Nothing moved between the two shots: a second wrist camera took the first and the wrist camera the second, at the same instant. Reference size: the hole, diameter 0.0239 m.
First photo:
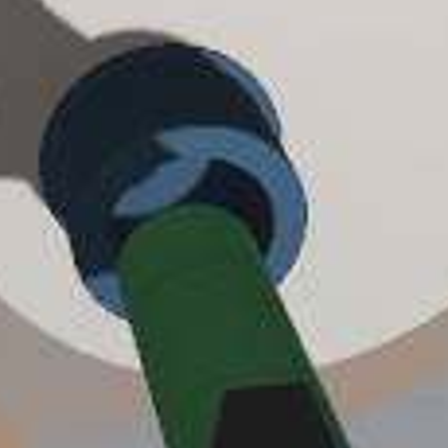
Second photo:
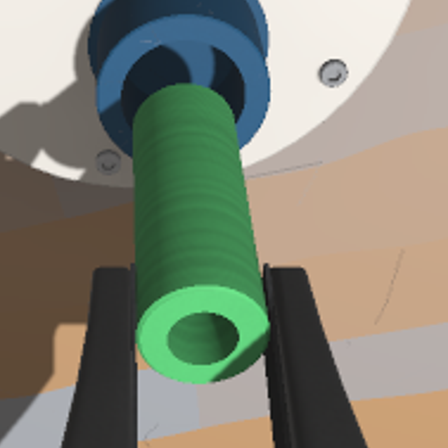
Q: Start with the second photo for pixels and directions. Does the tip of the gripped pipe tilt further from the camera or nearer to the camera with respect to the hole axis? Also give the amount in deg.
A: 0.0°
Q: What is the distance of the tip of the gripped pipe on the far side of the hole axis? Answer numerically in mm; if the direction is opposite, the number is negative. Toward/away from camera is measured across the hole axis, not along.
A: 2
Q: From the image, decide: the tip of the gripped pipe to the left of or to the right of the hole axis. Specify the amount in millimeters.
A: 0 mm
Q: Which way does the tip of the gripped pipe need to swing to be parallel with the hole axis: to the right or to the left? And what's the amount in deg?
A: 0.0°
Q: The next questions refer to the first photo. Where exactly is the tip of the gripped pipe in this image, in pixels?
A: (187, 266)
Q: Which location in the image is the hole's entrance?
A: (191, 234)
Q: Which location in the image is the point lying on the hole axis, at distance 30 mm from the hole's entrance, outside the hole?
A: (242, 363)
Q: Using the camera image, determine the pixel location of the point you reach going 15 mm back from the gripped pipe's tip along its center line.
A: (211, 331)
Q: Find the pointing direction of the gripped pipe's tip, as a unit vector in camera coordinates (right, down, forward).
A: [-0.19, -0.56, 0.81]
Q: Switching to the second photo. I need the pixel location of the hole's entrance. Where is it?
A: (183, 98)
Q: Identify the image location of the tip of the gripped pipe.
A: (183, 129)
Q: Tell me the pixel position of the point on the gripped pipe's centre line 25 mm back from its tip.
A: (190, 207)
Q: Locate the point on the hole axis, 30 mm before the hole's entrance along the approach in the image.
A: (191, 186)
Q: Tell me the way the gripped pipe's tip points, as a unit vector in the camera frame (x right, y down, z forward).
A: [0.00, -0.66, 0.75]
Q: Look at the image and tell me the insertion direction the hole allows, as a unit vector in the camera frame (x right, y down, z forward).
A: [0.00, -0.66, 0.75]
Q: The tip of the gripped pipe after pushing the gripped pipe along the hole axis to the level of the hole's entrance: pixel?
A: (181, 108)
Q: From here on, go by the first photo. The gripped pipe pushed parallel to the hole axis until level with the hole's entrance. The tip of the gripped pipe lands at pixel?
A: (175, 236)
